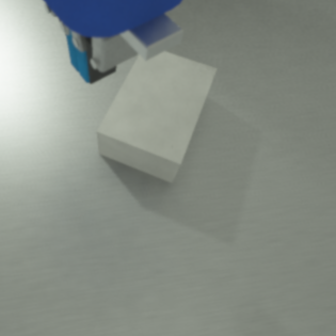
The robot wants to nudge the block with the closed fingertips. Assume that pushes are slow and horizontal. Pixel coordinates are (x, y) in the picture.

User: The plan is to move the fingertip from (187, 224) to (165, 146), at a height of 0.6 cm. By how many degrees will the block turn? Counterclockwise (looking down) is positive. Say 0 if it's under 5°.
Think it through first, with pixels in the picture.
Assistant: In the picture, it goes mostly up.
The center of mass is at (157, 111). Projected to the push's height, it's at (156, 118).
The push's line passes through the center of mass.
Pushing up, through the center of mass, slides it with almost no turn.
Answer: 0
